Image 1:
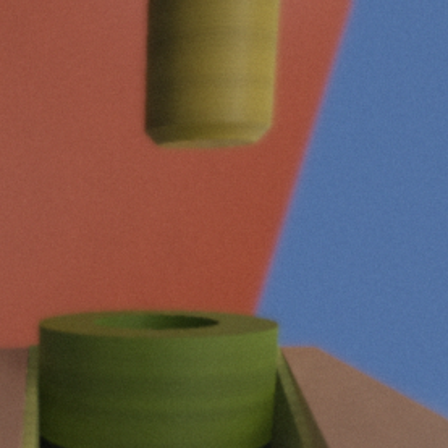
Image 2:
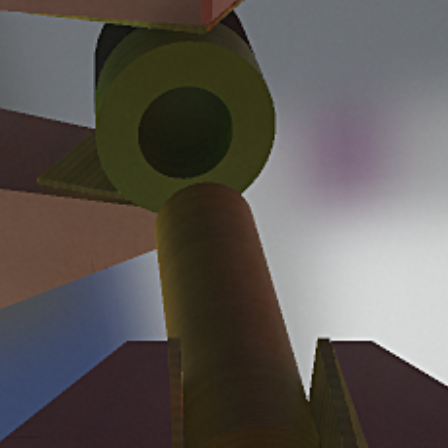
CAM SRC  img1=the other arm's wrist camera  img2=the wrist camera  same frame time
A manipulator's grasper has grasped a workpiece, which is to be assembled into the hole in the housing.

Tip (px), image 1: (205, 144)
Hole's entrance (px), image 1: (155, 321)
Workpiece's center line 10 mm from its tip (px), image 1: (211, 8)
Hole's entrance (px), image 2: (185, 134)
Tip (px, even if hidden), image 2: (203, 223)
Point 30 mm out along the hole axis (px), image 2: (213, 270)
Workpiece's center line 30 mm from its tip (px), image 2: (239, 403)
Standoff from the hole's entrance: 14.2 mm
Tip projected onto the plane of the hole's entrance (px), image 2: (191, 164)
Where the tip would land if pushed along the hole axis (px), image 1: (197, 320)
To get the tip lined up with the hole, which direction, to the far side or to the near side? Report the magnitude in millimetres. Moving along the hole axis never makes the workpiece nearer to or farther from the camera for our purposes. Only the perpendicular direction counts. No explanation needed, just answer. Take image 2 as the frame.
Near side, 3.7 mm
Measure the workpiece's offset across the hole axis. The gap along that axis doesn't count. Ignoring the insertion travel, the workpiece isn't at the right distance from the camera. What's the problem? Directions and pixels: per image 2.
It's too far from the camera.
